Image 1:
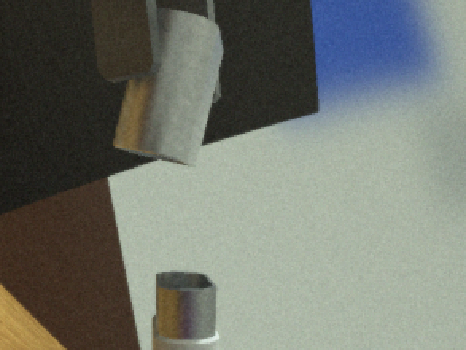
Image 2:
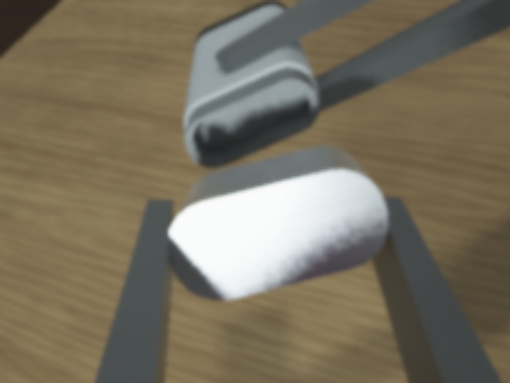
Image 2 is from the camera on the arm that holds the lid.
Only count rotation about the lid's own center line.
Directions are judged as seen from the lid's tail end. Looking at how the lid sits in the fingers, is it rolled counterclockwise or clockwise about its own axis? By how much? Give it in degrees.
14° counterclockwise
